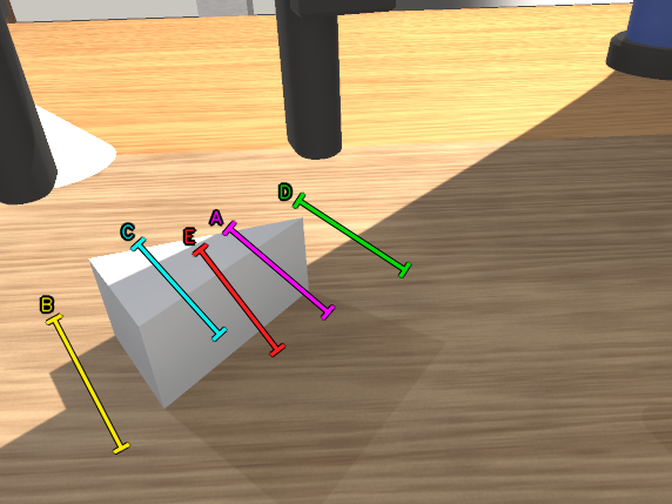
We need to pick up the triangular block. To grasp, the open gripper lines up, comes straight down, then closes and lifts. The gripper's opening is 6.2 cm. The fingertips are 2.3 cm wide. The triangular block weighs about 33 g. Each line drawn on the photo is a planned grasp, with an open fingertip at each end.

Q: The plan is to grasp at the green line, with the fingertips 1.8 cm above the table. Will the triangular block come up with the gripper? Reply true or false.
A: false
